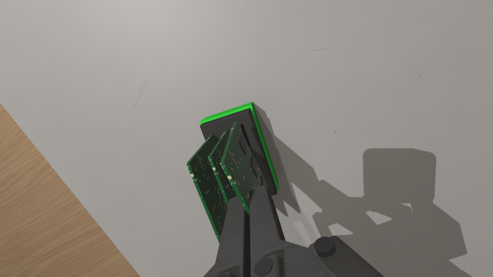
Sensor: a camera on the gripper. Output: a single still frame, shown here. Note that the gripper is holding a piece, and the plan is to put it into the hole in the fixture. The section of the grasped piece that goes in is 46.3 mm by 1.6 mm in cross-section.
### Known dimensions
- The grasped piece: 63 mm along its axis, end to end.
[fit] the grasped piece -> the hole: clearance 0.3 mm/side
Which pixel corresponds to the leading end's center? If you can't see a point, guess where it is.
(251, 153)
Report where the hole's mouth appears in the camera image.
(252, 155)
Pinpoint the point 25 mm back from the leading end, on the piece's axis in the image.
(250, 171)
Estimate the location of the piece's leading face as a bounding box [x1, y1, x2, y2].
[234, 121, 267, 183]
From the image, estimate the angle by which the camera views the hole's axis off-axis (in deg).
19
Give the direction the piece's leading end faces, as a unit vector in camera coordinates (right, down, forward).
[0.03, -0.30, 0.95]
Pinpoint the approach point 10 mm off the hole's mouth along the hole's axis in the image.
(251, 160)
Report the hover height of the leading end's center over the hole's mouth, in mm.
17
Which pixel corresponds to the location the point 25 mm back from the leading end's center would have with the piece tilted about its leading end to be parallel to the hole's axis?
(249, 168)
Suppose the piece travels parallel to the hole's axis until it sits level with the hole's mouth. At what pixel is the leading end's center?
(252, 146)
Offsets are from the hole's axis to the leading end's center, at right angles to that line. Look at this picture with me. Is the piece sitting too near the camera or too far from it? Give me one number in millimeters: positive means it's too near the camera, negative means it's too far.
+7 mm
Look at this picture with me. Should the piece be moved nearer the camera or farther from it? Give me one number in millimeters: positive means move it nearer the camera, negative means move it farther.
-7 mm
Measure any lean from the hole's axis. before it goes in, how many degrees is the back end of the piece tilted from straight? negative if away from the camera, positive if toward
-3°
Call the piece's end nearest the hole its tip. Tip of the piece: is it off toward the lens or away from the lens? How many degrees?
Toward the lens, 3°
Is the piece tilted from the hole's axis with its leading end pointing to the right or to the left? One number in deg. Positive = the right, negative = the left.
-2
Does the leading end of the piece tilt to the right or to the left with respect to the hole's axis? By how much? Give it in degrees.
2° left
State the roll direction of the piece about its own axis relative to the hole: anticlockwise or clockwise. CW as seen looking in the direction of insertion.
anticlockwise
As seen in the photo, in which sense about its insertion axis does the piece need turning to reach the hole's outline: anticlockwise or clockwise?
clockwise
